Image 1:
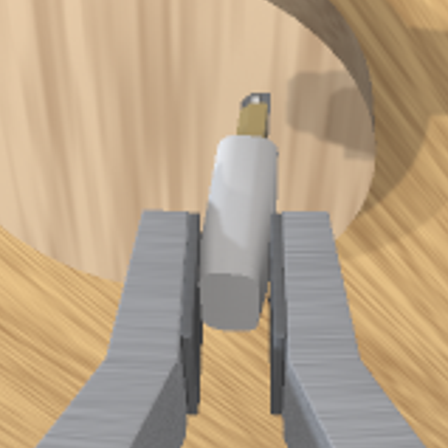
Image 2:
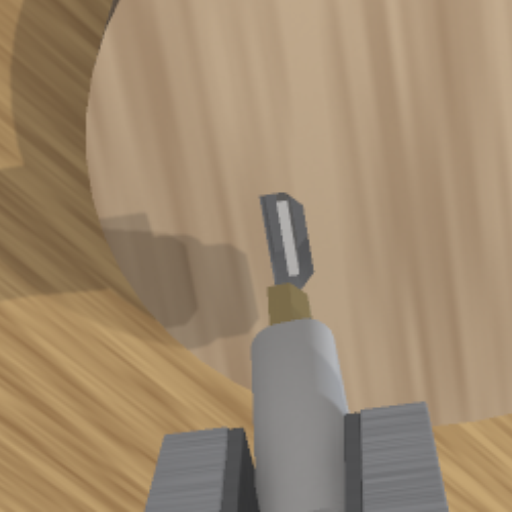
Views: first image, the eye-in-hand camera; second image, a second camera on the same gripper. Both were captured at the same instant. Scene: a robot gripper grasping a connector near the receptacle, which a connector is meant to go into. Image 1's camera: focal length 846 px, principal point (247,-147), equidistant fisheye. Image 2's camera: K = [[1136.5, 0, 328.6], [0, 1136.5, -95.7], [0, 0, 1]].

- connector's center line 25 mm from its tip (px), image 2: (310,490)
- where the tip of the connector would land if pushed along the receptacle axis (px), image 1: (257,97)

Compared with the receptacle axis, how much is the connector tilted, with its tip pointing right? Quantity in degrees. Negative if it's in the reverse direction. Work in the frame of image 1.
+1
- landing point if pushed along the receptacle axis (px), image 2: (292,283)
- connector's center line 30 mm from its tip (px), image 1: (233,276)

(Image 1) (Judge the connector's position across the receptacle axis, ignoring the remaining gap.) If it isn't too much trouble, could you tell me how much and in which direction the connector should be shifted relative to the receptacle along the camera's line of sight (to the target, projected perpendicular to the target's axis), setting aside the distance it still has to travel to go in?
6.3 mm away from the camera
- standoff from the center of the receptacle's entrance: 9.0 mm

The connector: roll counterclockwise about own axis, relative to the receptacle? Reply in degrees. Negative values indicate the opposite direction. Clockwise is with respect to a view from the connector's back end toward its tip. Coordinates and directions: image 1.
+2

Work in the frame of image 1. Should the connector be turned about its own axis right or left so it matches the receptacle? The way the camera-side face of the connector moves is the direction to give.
right
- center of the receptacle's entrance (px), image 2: (288,242)

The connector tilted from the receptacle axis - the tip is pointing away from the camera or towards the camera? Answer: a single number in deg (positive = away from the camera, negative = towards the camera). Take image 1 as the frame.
-2
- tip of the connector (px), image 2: (296,330)
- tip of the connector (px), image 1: (253,132)
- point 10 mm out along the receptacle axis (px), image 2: (291,292)
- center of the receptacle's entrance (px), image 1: (254,123)
